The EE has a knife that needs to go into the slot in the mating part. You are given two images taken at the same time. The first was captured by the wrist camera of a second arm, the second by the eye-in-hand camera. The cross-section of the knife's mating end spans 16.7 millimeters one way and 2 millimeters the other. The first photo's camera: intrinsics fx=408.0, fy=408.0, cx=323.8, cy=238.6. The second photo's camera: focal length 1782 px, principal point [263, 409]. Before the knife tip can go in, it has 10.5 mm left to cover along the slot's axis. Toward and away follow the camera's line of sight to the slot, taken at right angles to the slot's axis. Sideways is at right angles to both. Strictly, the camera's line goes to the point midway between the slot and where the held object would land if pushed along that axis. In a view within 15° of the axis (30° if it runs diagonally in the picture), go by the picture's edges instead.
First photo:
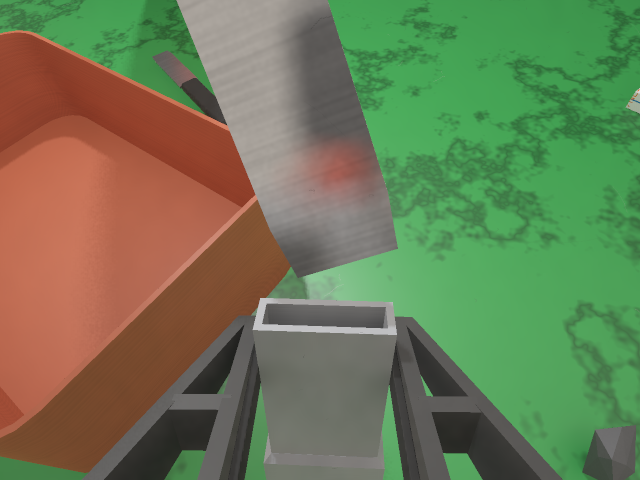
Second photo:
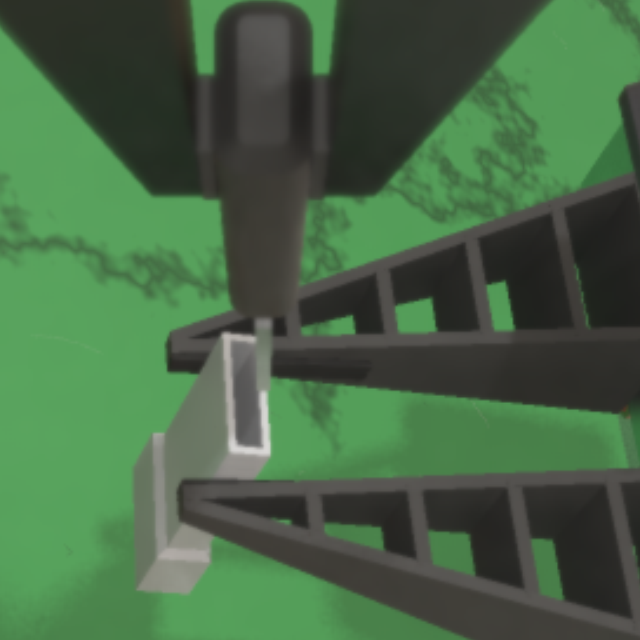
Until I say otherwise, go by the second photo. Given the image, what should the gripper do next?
Tilt the knife's back end 5° to the right and 27° further from the camera, pivoting on its tip. Move the knife 1.8 mm to the right and 2.4 mm nearer to the camera. Then slide it straight in.
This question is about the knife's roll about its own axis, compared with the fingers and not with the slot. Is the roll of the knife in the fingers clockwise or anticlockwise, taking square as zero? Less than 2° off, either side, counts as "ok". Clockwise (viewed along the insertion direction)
ok
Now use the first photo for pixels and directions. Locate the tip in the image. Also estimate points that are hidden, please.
[346, 262]
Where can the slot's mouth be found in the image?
[325, 315]
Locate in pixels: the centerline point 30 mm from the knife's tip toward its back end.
[267, 42]
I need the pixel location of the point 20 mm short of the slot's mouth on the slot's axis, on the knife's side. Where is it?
[325, 205]
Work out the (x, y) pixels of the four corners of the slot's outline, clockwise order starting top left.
[266, 303], [385, 307], [388, 328], [261, 324]
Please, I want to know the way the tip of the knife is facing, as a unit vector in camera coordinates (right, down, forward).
[0.33, 0.90, 0.27]
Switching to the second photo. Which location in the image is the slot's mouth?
[246, 393]
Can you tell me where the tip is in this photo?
[263, 344]
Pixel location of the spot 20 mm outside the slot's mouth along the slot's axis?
[286, 330]
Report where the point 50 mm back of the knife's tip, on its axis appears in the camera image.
[263, 277]
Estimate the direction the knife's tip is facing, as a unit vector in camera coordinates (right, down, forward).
[0.00, 0.13, 0.99]
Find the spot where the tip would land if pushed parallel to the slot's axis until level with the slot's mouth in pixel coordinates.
[243, 376]
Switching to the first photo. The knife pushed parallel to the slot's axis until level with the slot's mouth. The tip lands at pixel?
[344, 314]
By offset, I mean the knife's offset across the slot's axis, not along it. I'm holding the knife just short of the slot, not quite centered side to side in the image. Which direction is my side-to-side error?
Rightward.
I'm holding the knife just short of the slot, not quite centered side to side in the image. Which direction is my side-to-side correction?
Leftward.
